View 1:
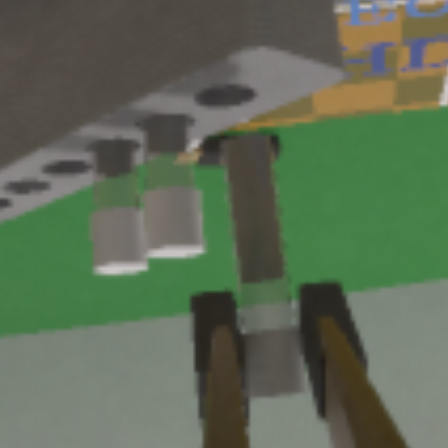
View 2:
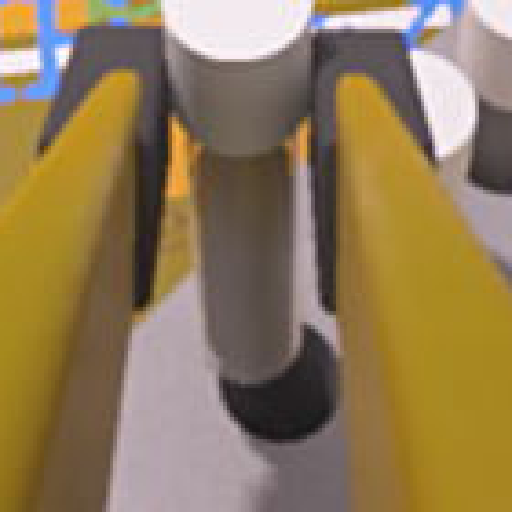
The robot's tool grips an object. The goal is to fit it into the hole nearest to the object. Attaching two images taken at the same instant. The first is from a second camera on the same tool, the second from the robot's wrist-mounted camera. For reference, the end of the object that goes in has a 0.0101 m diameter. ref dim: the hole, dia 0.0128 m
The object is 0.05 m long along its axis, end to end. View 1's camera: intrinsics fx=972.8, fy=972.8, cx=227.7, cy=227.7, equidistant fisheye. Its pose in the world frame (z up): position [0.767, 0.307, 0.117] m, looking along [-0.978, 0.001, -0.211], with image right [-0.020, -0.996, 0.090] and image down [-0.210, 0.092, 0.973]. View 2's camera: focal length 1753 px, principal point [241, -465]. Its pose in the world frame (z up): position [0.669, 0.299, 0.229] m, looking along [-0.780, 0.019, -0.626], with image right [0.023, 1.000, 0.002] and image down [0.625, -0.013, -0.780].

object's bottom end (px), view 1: [245, 139]
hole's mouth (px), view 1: [225, 96]
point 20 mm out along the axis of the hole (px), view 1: [234, 193]
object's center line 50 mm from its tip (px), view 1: [276, 395]
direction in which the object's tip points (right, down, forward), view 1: [-0.11, -0.98, 0.15]
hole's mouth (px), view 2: [280, 378]
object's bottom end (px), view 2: [249, 338]
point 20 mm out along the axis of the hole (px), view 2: [284, 277]
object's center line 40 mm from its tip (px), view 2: [240, 77]
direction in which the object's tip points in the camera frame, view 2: [0.02, 0.82, 0.58]
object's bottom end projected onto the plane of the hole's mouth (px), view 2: [249, 385]
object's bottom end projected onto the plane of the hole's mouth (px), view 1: [241, 94]
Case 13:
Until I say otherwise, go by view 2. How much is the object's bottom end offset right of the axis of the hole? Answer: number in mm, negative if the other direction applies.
-3.2
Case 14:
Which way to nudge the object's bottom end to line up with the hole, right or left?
right
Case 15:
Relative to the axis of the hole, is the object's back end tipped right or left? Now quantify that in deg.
left, 1°
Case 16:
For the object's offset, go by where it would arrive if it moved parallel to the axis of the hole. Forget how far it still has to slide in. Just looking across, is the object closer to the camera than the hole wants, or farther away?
closer
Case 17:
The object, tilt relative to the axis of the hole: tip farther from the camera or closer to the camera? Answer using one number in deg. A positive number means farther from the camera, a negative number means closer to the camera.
-4
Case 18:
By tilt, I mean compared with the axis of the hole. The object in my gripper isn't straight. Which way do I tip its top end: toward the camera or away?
Toward the camera.
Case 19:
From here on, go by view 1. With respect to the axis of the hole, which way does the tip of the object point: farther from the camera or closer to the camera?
closer
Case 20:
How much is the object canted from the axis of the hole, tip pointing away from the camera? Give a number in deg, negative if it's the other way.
-4
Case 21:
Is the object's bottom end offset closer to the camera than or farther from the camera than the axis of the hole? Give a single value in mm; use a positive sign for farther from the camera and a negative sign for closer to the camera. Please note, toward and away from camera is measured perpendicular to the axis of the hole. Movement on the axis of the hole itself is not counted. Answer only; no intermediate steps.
-0.5
